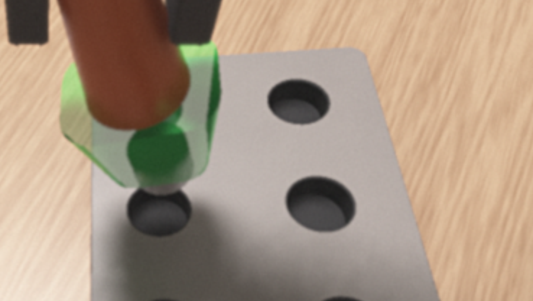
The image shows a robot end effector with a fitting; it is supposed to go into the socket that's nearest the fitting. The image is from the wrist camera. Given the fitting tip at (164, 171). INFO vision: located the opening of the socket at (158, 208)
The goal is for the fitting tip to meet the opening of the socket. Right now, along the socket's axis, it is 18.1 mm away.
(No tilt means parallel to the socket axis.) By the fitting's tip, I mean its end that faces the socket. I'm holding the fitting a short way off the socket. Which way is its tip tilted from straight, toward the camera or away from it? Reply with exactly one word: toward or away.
away
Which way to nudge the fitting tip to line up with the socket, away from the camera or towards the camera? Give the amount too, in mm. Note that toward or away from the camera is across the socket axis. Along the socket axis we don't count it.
1 mm towards
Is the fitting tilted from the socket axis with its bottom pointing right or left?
right
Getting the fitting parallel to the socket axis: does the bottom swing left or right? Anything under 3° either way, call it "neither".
left
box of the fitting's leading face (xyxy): [137, 148, 192, 194]
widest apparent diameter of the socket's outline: 61 px
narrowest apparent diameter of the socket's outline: 51 px
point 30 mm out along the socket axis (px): (161, 149)
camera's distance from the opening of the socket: 18.9 cm
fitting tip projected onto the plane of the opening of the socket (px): (162, 205)
